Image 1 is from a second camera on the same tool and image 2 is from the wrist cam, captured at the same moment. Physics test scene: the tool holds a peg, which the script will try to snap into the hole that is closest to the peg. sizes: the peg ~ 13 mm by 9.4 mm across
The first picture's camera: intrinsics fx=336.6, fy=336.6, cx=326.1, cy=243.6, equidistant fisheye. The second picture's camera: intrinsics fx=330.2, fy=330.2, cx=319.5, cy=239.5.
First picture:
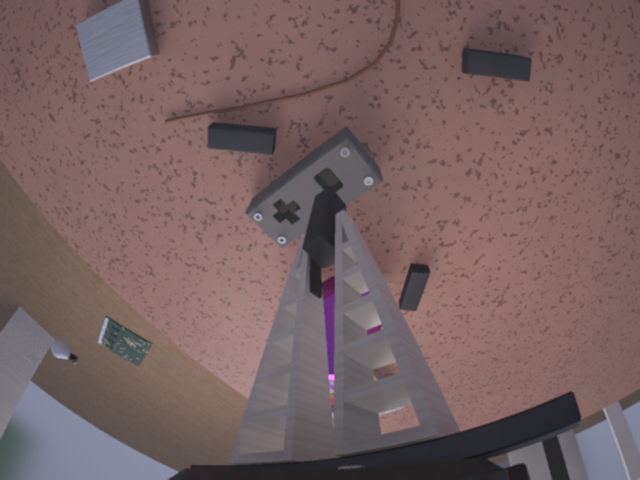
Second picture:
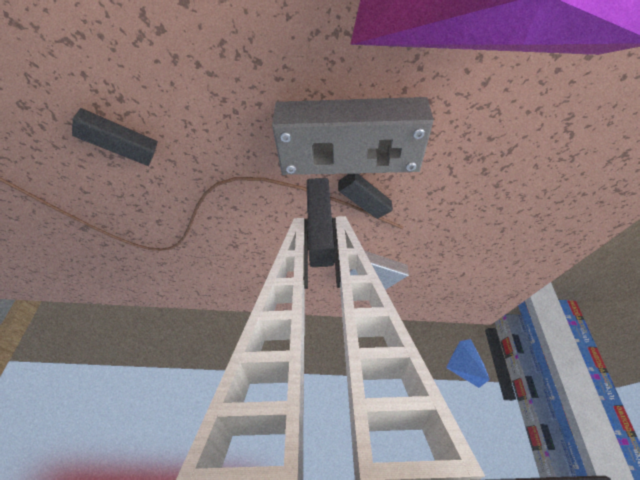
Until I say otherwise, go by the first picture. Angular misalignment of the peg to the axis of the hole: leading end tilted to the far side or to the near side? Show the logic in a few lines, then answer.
Leading end at (330, 202)
30 mm back along its center line: (323, 243)
If it were straight, that would be at (328, 241)
The difference has a component of 2.6 px to the far side
At about 2.23 px/mm, that's 2.6 / 2.23 = 1.2 mm
Its tail end leans asin(1.2 / 30) = 2° that way, so its leading end points to the near side
So: near side
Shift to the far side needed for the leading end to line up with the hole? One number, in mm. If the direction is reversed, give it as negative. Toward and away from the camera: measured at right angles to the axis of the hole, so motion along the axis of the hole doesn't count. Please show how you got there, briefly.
The first picture: leading end at (330, 202), hole at (328, 181)
The second picture: leading end at (317, 188), hole at (322, 154)
Let g be the gap along the axis, d the offset away from the first picture's camera, and s the offset to the right in the first picture
s ≈ 1.6 mm
In the first picture it looks 8.9 mm out along the axis: 0.43 g + 0.9 d - 0.01 s = 8.9
In the second picture it looks 14.3 mm out along the axis: 0.65 g - 0.59 d - 0.47 s = 14.3
Solving: g = 22.4 mm, d = -0.8 mm
So: 0.8
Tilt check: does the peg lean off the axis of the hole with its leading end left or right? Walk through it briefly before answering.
Leading end at (330, 202)
30 mm back along its center line: (323, 243)
If it were straight, that would be at (328, 241)
The difference has a component of 4.5 px left
At about 2.75 px/mm, that's 4.5 / 2.75 = 1.6 mm
Its tail end leans asin(1.6 / 30) = 3° that way, so its leading end points right
So: right
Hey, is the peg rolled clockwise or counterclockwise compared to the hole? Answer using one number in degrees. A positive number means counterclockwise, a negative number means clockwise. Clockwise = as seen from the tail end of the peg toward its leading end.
-1
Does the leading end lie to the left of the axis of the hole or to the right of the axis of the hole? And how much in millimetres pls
right, 1.6 mm
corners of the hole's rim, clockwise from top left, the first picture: (312, 177), (328, 166), (344, 185), (329, 196)
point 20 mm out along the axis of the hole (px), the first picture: (327, 200)
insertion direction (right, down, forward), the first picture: [0.04, -0.59, 0.81]
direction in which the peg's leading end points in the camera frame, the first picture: [0.10, -0.61, 0.79]
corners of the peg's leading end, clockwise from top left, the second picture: (306, 178), (328, 177), (328, 198), (307, 199)
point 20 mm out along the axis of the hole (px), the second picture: (322, 185)
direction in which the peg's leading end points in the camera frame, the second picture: [-0.04, -0.82, 0.57]
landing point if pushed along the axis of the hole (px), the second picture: (319, 154)
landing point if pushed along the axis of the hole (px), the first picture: (332, 180)
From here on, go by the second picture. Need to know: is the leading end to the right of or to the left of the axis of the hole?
left
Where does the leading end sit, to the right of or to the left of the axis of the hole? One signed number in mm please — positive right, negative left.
-1.7
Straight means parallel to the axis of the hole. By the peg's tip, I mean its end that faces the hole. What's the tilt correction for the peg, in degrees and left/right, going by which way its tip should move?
4° right
